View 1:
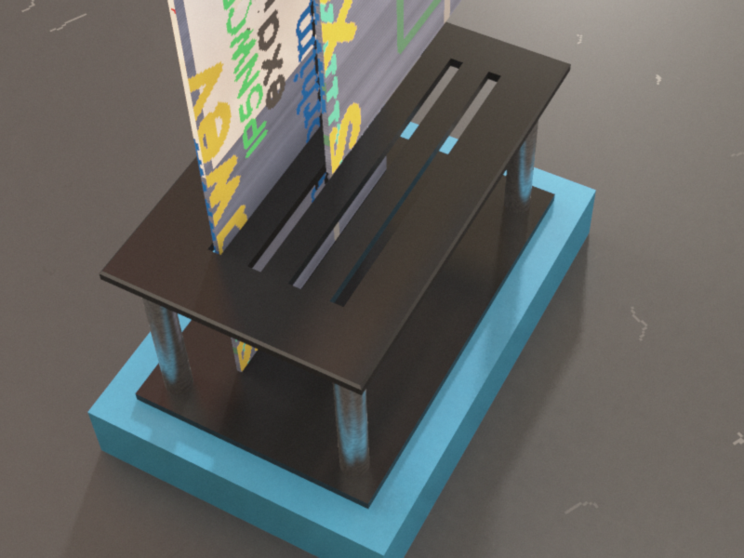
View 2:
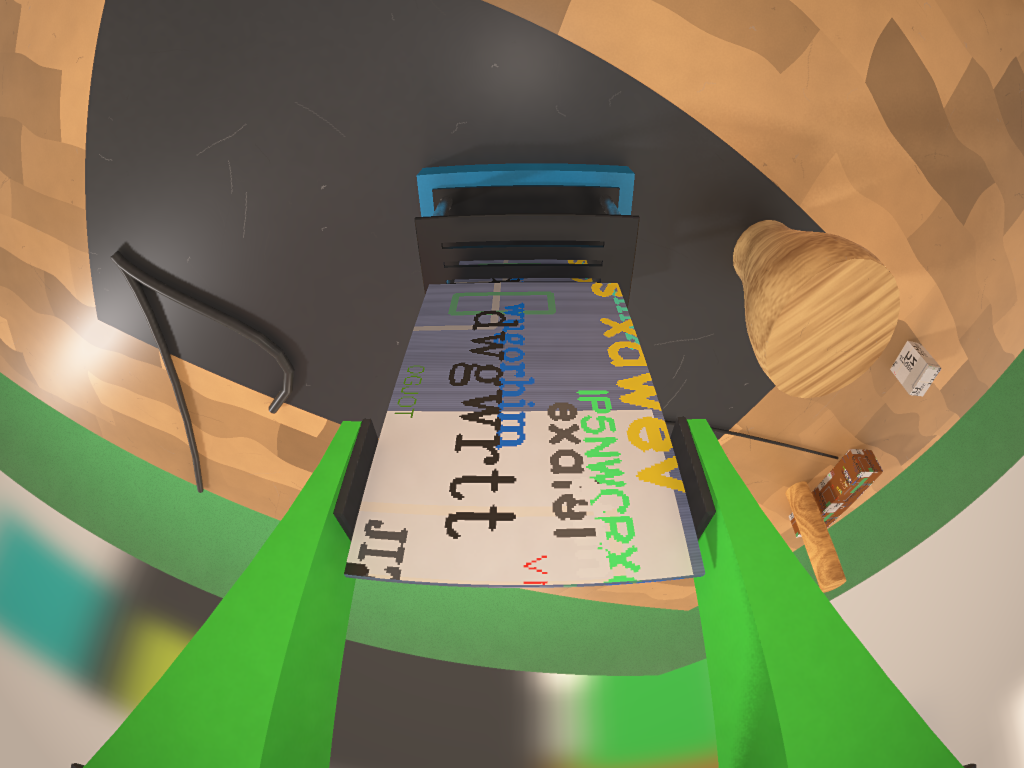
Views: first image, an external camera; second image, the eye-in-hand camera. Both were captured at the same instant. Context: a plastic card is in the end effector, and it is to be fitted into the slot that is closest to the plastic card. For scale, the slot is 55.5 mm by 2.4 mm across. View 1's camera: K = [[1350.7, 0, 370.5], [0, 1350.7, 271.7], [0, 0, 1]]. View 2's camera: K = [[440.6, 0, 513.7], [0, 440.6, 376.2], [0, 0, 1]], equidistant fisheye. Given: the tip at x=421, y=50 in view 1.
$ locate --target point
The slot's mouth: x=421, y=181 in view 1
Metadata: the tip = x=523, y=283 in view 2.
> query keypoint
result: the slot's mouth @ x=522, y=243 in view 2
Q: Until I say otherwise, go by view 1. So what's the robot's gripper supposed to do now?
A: It's lined up and straight, so guide it straight in.
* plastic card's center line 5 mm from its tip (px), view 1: x=421, y=24
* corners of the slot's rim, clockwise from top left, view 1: x=488, y=71, x=501, y=75, x=343, y=307, x=329, y=301
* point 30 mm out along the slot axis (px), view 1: x=421, y=41
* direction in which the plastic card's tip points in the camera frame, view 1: [0.03, 0.62, 0.79]
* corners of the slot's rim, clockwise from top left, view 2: x=441, y=242, x=604, y=241, x=604, y=247, x=441, y=249
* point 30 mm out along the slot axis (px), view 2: x=523, y=286
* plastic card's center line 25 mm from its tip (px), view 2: x=523, y=334
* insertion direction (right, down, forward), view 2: [0.01, -0.65, 0.76]
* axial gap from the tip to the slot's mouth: 28.3 mm
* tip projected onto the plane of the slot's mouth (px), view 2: x=522, y=243
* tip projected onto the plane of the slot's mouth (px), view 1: x=421, y=181
